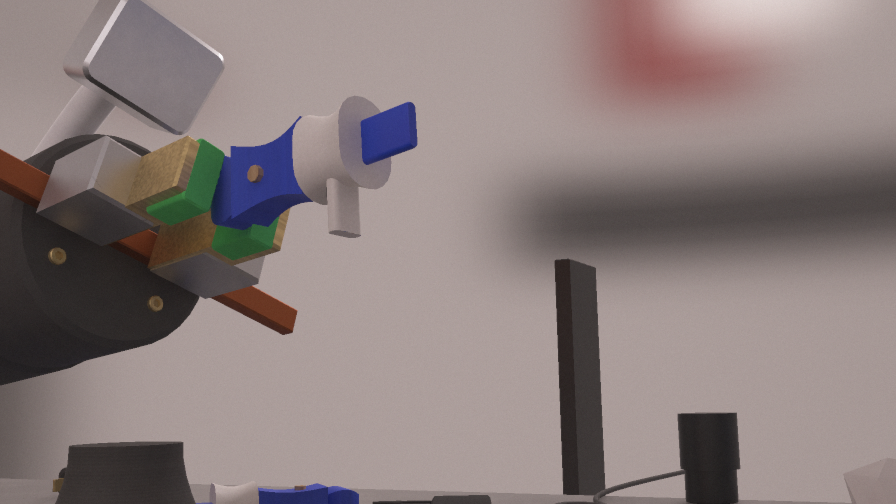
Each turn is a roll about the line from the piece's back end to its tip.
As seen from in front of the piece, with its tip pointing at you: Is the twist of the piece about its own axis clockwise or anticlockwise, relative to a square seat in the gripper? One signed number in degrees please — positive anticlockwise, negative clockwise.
18

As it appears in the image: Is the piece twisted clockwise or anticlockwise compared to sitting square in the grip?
Anticlockwise
